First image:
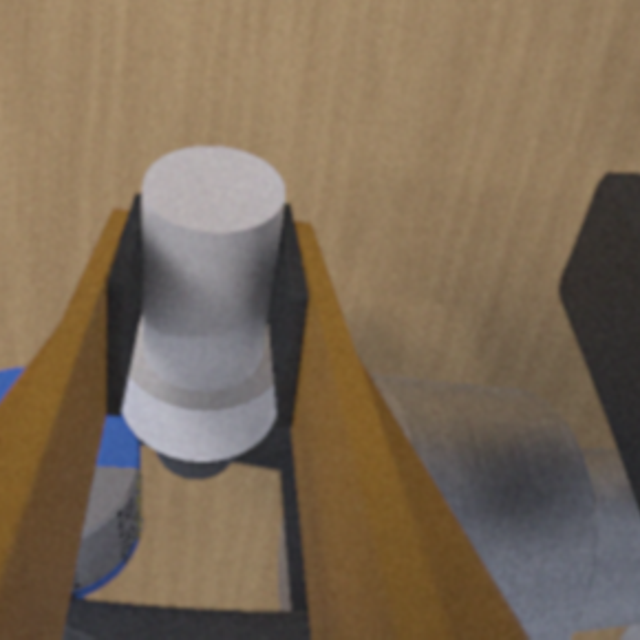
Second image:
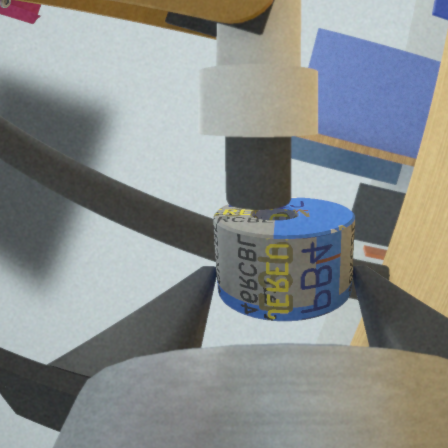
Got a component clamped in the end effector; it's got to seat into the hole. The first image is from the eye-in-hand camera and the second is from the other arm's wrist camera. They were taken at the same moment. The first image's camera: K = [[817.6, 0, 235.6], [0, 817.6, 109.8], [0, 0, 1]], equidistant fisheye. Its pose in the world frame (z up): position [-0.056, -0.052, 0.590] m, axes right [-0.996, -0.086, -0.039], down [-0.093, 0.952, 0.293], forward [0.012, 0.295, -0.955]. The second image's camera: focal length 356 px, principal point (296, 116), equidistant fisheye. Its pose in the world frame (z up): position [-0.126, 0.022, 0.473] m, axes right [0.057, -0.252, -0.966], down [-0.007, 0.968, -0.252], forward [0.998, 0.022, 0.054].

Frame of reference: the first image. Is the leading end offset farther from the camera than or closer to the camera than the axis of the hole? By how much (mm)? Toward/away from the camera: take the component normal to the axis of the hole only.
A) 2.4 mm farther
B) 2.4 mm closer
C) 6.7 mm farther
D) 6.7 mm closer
D

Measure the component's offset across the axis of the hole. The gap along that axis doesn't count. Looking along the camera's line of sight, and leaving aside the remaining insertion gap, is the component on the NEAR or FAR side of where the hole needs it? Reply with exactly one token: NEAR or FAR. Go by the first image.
NEAR

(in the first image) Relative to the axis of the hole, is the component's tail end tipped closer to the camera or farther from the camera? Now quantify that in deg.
0°

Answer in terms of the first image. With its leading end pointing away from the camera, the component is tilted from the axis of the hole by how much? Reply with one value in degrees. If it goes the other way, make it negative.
0
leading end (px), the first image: (195, 448)
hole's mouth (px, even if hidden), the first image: (29, 461)
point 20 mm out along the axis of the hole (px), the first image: (17, 397)
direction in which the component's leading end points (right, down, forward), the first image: [-0.07, 0.85, 0.52]
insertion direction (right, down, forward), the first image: [-0.07, 0.85, 0.52]
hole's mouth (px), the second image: (275, 213)
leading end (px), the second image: (258, 201)
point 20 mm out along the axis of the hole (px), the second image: (275, 148)
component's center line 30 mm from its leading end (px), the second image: (258, 61)
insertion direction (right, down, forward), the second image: [0.00, 1.00, 0.01]
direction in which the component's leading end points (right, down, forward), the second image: [0.00, 1.00, 0.01]
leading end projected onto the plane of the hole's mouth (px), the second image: (259, 250)
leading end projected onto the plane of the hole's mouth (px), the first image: (193, 482)

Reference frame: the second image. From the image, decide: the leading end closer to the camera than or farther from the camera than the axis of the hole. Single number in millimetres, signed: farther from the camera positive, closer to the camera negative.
-30.5

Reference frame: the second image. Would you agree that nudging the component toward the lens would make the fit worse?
Yes
